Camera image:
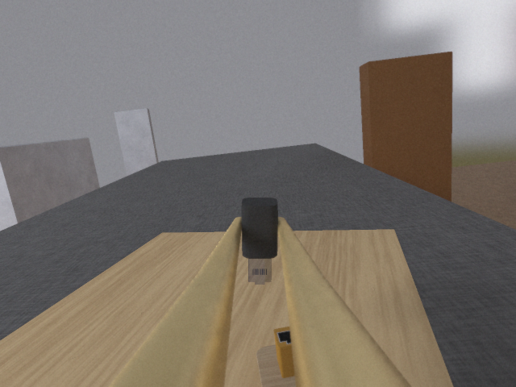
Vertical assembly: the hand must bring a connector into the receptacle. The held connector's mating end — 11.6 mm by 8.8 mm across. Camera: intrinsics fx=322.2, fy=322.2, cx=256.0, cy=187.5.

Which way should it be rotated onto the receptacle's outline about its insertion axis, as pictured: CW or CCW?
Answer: CCW

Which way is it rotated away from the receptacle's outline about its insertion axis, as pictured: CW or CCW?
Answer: CW

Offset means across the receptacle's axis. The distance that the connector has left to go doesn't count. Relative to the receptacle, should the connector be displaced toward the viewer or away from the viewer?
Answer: Toward the viewer

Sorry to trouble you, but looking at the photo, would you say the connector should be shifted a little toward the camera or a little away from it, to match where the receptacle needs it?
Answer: toward

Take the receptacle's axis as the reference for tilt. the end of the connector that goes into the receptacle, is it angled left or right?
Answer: left

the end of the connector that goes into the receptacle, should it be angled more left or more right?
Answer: right

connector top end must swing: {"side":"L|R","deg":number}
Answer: {"side":"L","deg":6}

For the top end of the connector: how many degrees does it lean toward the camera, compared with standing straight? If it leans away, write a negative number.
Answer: +4°

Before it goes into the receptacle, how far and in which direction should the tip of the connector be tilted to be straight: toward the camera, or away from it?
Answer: 4° toward the camera

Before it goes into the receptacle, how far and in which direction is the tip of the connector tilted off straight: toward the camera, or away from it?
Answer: 4° away from the camera

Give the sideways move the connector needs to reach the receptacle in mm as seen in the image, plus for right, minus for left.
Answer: +12.5 mm
